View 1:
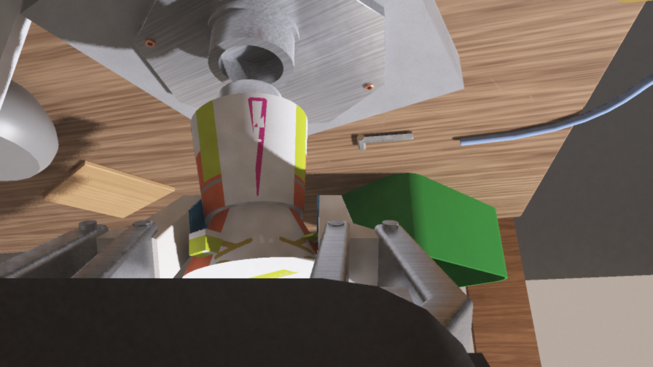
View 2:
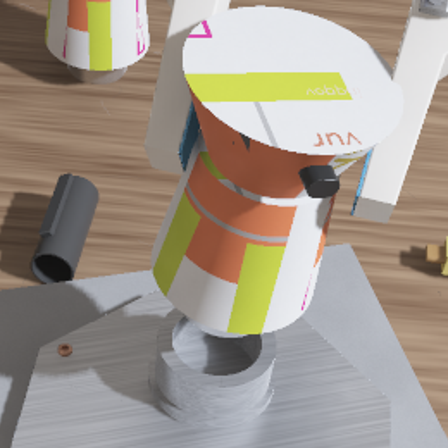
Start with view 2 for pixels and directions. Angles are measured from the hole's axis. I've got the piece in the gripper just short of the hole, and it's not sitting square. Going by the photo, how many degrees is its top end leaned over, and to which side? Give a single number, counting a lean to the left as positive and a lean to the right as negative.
-6°
